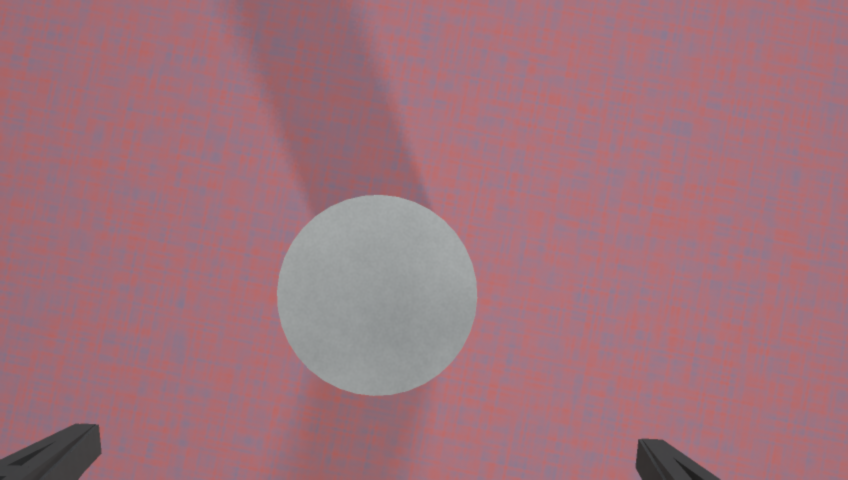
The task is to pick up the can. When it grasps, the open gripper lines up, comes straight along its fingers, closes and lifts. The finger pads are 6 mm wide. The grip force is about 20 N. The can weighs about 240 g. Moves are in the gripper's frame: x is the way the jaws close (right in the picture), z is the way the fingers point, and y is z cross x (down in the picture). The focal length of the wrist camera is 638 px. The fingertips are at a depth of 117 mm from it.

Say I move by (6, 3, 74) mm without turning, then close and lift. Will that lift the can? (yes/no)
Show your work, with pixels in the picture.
Open fingertips: (246, 318) and (576, 327)
Their height above the table: 113 mm
Way in: clear.
The fingers overlap it by 23 mm from their tips.
Width at the pads: 50 mm
Once gripped, the pads press on it about 20° from head-on.
Weight: about 240 g
Center of mass: (391, 286)
The pads can hold that.
Answer: yes
